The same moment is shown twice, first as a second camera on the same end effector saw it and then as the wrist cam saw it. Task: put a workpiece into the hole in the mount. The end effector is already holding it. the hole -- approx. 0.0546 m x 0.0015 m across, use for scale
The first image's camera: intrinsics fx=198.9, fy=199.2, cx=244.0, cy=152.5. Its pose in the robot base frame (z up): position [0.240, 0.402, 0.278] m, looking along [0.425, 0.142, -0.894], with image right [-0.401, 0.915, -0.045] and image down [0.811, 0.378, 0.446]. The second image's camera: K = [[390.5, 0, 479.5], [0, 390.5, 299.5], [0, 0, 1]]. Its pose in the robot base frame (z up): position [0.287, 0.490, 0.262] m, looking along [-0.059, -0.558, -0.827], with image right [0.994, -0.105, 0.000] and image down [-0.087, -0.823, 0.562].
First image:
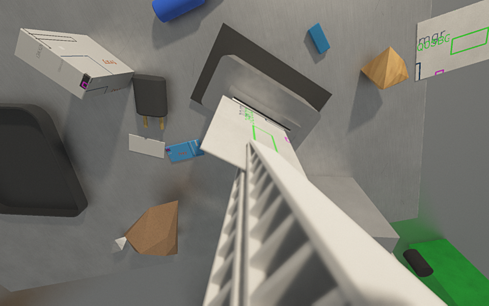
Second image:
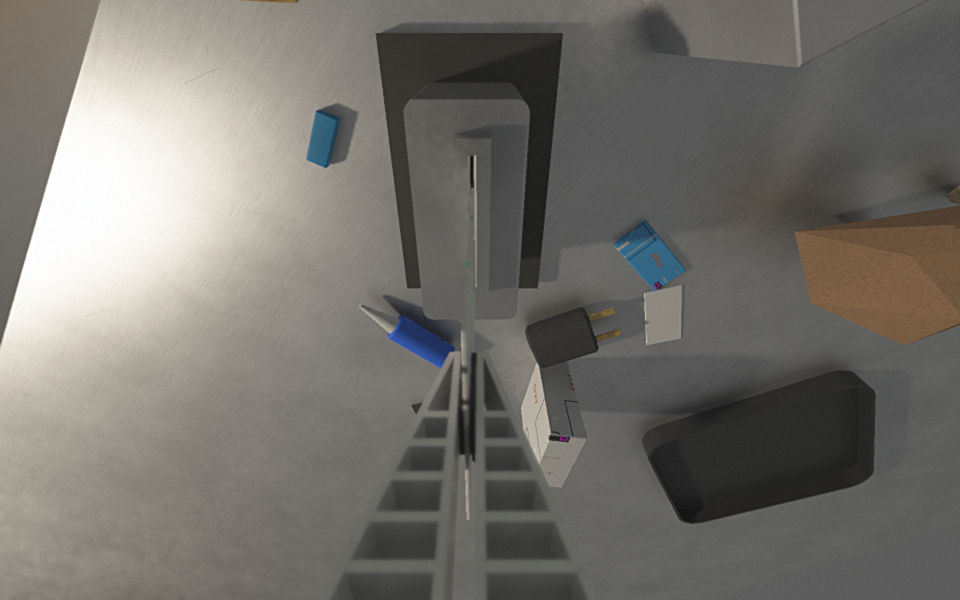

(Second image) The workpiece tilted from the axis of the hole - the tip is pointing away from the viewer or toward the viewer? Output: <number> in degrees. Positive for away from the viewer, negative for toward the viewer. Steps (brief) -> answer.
If it were straight, the workpiece would be seen about 28° from end-on
It's seen about 25° from end-on
Its rear end leans 28 - 25 = 3° toward the viewer, so its tip points away from the viewer
=> 3
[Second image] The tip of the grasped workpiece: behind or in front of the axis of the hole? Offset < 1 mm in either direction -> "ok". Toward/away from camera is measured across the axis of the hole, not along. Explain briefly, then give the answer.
The second image: tip at (473, 258), hole at (472, 228)
The first image: tip at (254, 113), hole at (262, 114)
Let g be the gap along the axis, d the offset away from the second image's camera, and s the offset to the right in the second image
s ≈ 0.6 mm
In the second image it looks 11.4 mm out along the axis: 0.4 g + 0.92 d = 11.4
In the first image it looks -2.0 mm out along the axis: 0.27 g - 0.64 d + 0.72 s = -2.0
Solving: g = 10.0 mm, d = 8.0 mm
=> Behind
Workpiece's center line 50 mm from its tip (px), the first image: (258, 140)
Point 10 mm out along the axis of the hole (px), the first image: (263, 118)
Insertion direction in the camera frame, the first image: [0.05, -0.45, 0.89]
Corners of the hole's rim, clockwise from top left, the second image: (469, 159), (474, 159), (475, 284), (471, 284)
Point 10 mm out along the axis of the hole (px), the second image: (472, 239)
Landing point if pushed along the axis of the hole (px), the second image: (473, 246)
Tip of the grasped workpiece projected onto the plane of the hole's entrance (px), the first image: (254, 110)
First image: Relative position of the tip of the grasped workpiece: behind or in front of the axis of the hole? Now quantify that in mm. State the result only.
In front, 4.4 mm
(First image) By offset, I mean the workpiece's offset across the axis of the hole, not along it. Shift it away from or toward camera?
Away
